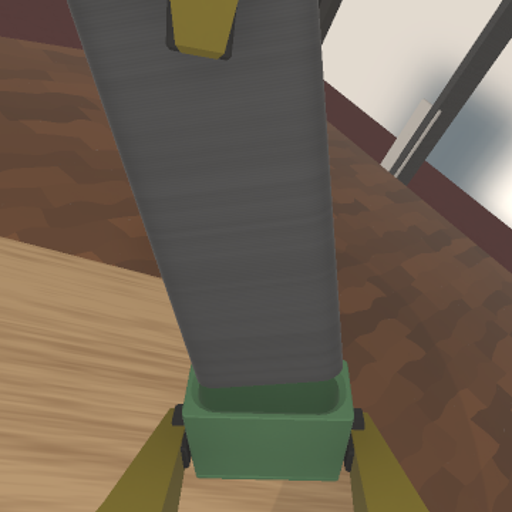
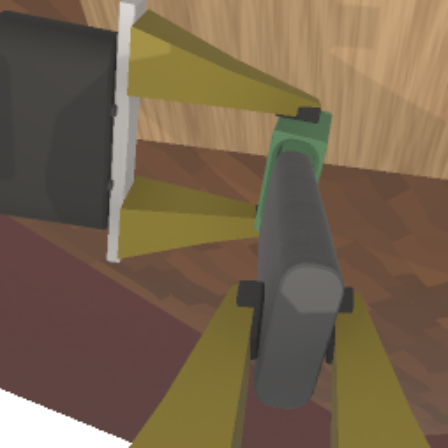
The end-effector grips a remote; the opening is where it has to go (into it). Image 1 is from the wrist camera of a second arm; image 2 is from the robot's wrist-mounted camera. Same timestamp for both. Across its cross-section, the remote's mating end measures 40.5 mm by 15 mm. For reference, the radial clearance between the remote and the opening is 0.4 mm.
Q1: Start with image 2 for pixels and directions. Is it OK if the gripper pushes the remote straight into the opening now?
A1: Not yet. Tilt the remote's tail end 7° left and 10° away from the camera, pivoting on its tip. Then slide it straight in.
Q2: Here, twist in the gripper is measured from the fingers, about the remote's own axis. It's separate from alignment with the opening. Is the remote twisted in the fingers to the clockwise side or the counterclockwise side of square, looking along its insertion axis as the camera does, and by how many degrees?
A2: the clockwise side, 11 degrees
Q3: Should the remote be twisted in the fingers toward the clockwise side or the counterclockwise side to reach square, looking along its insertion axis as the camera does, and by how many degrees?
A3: the counterclockwise side, 11 degrees
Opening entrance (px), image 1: [269, 386]
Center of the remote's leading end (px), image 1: [269, 367]
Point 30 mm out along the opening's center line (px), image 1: [270, 310]
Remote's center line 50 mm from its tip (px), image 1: [233, 191]
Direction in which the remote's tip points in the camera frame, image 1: [0.14, 0.78, 0.61]
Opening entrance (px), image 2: [288, 189]
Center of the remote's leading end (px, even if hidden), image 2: [285, 198]
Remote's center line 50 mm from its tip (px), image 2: [290, 253]
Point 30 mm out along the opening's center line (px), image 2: [278, 225]
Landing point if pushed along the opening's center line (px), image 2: [288, 189]
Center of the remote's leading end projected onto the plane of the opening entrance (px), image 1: [268, 386]
